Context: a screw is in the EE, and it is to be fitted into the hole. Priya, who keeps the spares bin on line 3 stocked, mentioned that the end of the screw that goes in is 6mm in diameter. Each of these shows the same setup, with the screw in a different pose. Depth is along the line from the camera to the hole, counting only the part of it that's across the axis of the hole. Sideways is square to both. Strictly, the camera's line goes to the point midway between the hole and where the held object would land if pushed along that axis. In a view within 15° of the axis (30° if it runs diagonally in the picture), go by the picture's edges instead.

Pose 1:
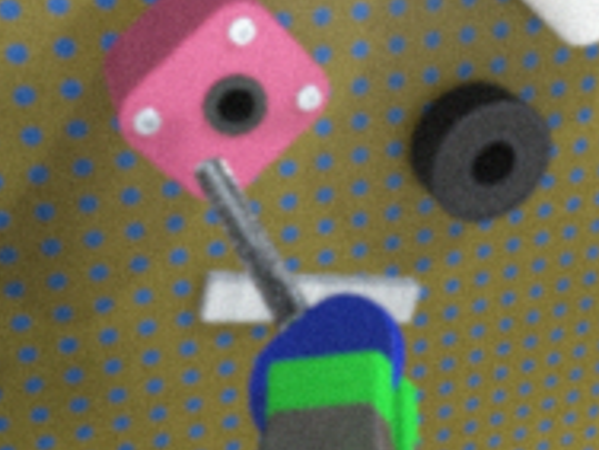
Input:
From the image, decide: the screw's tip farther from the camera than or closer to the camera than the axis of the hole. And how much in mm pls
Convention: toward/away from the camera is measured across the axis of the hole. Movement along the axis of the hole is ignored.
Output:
2.1 mm farther
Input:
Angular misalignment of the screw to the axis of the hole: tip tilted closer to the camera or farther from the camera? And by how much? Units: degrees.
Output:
20 degrees closer
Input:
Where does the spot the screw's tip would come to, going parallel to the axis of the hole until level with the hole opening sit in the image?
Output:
(195, 139)

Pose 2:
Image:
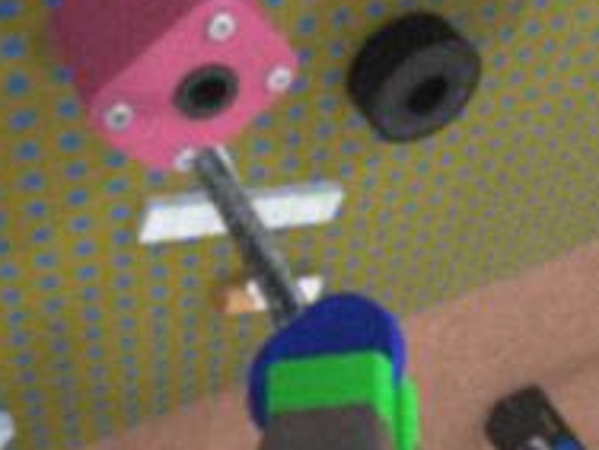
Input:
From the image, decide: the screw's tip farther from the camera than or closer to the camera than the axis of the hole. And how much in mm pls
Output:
0.6 mm farther
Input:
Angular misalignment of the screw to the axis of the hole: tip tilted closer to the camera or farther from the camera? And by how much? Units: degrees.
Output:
4 degrees closer
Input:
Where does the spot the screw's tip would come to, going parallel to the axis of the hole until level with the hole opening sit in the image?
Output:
(181, 112)

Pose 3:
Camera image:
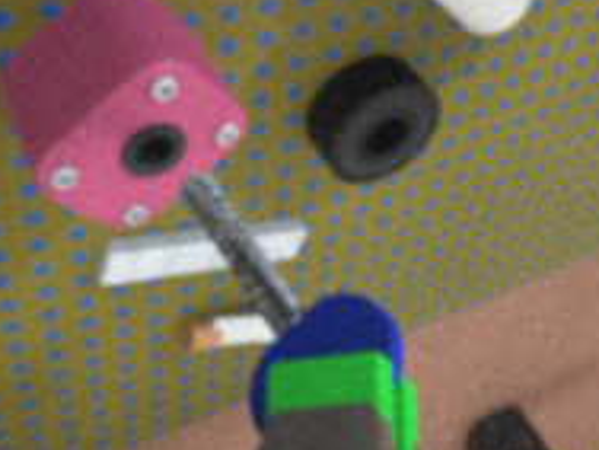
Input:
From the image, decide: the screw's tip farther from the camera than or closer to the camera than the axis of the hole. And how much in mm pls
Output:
0.9 mm closer
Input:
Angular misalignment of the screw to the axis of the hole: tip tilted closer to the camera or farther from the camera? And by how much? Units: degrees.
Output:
2 degrees farther
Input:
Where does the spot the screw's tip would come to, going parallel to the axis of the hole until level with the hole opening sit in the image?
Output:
(171, 140)

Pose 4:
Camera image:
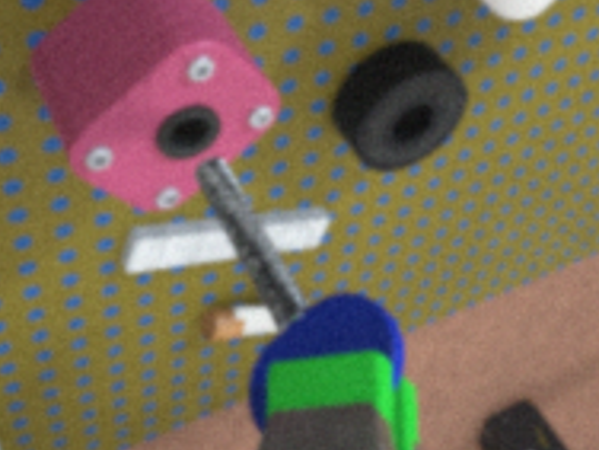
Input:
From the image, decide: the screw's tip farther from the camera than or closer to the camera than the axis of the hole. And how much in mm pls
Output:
0.0 mm
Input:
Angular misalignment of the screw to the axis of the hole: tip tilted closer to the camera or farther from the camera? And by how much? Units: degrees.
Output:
0 degrees
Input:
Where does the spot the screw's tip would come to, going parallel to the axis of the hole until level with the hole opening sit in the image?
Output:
(190, 134)
